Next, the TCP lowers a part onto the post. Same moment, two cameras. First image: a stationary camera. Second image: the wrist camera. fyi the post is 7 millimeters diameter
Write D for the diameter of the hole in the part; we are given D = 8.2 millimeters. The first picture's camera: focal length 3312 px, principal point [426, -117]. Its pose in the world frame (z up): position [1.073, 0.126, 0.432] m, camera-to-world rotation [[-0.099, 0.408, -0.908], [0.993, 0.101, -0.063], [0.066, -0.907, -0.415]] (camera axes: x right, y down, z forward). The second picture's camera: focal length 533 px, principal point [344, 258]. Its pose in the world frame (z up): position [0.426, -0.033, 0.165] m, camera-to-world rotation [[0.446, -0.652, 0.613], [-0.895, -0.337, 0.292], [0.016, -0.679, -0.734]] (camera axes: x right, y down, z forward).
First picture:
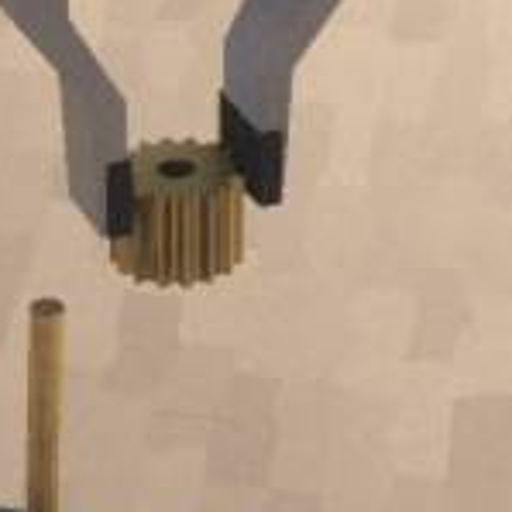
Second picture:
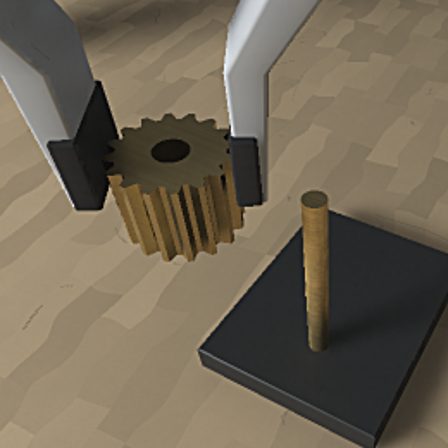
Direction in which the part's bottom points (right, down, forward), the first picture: [-0.02, 0.92, 0.40]
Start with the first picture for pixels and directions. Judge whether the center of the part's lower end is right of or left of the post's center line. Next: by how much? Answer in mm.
Right, 25.9 mm
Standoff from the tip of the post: 1.8 mm
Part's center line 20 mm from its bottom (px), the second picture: [170, 150]
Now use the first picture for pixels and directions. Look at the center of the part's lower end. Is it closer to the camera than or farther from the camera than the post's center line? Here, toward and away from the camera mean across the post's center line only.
Farther
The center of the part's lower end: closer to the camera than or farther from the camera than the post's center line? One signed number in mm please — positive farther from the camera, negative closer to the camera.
17.9
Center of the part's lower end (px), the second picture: [187, 218]
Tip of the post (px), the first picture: [46, 306]
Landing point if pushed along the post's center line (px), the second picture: [188, 224]
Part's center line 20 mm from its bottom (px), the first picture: [176, 168]
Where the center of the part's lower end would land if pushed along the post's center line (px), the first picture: [176, 262]
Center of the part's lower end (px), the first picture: [177, 255]
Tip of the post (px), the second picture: [314, 199]
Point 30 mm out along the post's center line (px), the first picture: [49, 175]
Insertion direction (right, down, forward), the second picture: [-0.02, 0.68, 0.73]
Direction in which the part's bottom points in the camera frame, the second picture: [-0.05, 0.65, 0.75]
